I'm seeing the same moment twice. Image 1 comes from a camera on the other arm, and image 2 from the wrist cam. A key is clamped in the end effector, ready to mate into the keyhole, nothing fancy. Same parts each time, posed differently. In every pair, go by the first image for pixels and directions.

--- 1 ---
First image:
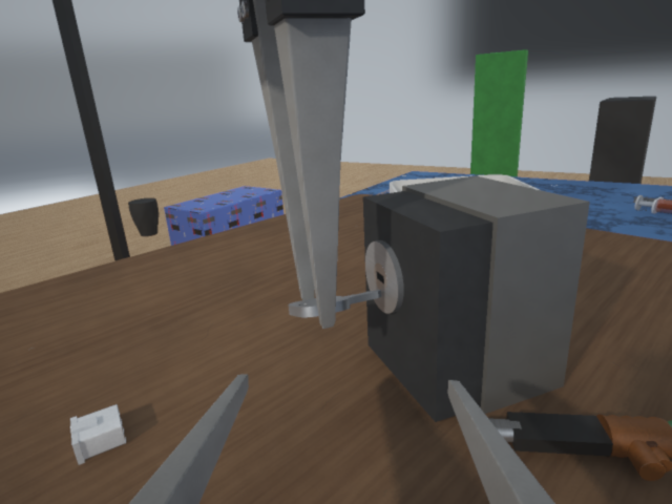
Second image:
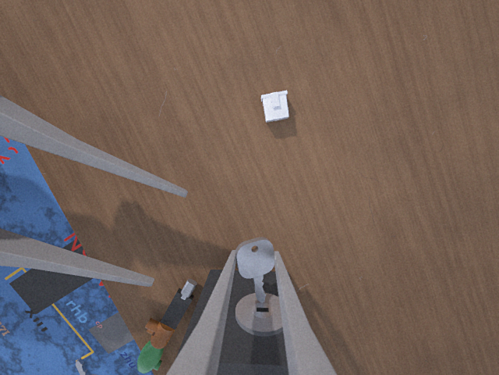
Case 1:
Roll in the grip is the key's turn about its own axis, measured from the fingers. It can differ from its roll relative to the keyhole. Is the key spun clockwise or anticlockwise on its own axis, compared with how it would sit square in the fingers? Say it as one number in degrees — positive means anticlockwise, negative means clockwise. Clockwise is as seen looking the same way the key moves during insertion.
19

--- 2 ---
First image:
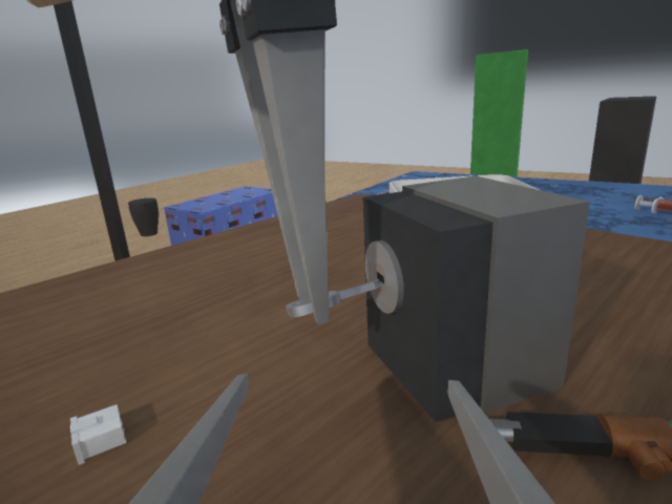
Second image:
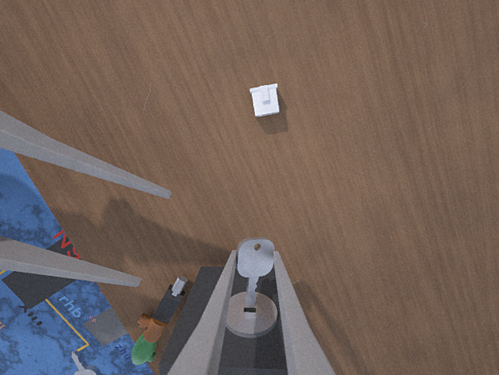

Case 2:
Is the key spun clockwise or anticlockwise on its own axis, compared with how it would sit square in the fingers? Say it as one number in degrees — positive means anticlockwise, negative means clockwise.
21

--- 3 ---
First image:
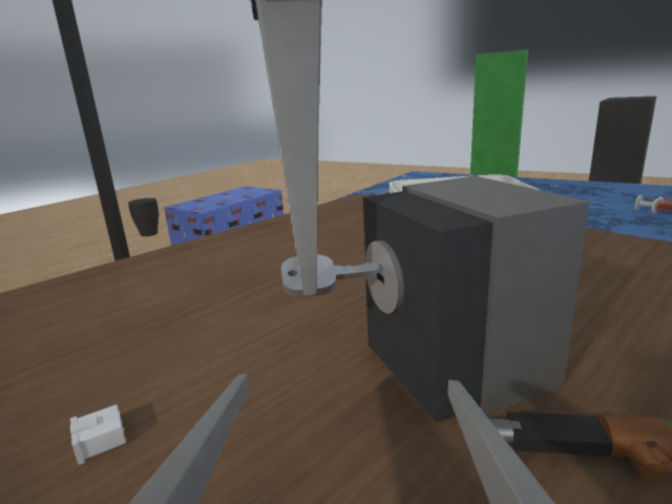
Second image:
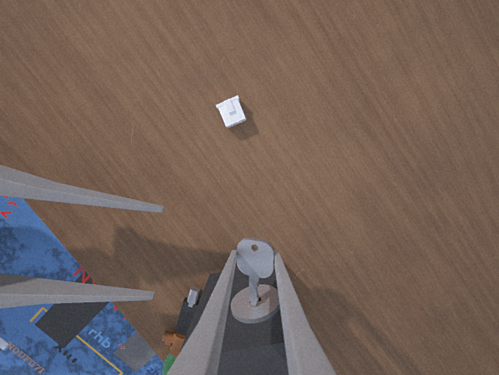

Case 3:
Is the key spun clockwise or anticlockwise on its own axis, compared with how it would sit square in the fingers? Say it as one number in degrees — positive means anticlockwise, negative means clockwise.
-17

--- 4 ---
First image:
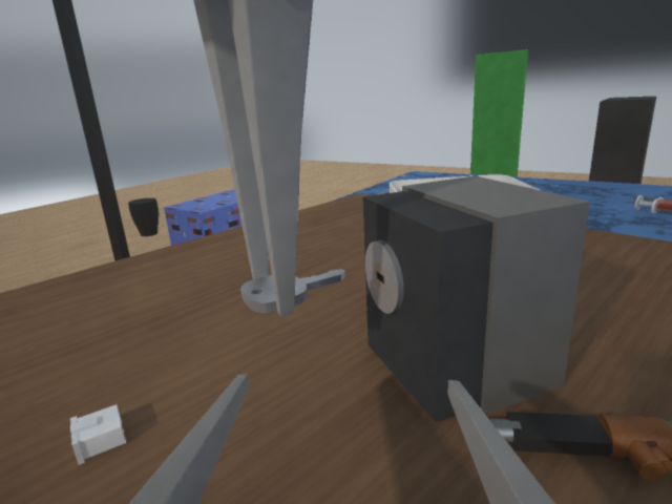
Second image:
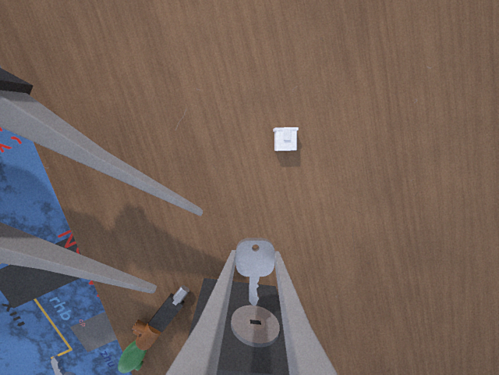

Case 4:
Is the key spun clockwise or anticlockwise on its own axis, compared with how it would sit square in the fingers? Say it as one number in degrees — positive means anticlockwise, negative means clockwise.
4
